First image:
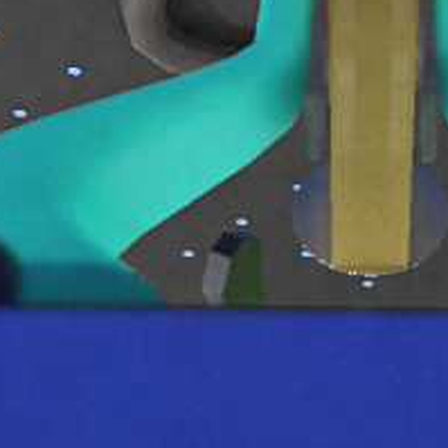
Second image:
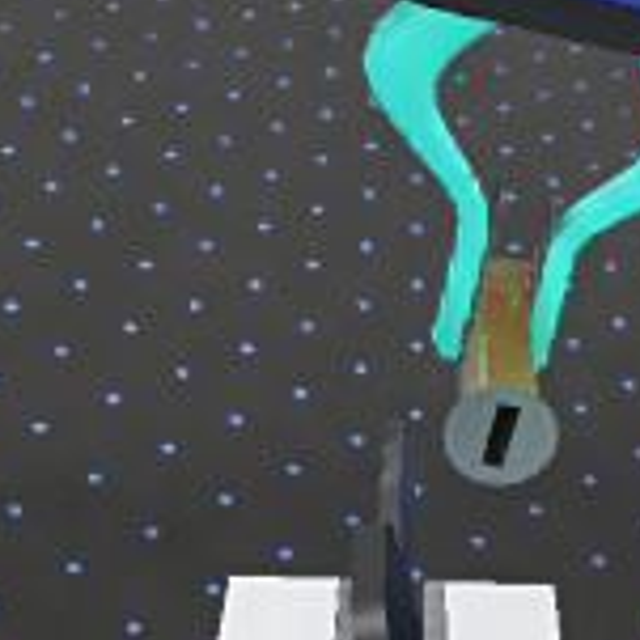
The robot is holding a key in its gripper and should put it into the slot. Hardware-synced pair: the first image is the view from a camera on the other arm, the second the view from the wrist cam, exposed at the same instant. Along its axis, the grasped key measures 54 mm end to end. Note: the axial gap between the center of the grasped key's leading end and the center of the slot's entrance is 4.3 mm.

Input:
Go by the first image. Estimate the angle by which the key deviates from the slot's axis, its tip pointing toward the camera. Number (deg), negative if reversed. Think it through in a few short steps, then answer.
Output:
Tip at (227, 245)
10 mm back along its center line: (232, 315)
If it were straight, that would be at (232, 315)
The difference has a component of 0.0 px toward the camera
At about 8.85 px/mm, that's 0.0 / 8.85 = 0.0 mm
Its tail end leans asin(0.0 / 10) = 0° that way
Final answer: 0
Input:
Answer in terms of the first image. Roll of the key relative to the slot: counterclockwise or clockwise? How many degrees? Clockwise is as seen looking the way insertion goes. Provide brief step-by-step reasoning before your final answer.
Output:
Across its tip, its midline runs from (216, 241) to (237, 249)
Matched to the slot, that would run from (215, 245) to (239, 245)
So it's rolled about 25° counterclockwise
Final answer: counterclockwise, 25°
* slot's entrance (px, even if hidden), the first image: (370, 210)
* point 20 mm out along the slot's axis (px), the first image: (368, 349)
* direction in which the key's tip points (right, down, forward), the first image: [0.01, -0.81, -0.59]
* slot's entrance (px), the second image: (500, 436)
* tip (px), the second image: (399, 428)
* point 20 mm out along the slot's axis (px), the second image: (507, 522)
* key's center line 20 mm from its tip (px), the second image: (396, 517)
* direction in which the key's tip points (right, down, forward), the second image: [0.00, -0.56, 0.83]
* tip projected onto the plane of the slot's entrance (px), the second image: (399, 411)
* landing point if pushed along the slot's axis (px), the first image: (224, 213)
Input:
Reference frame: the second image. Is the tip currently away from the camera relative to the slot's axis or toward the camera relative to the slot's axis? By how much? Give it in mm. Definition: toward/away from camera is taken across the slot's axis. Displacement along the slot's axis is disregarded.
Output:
toward, 3.8 mm
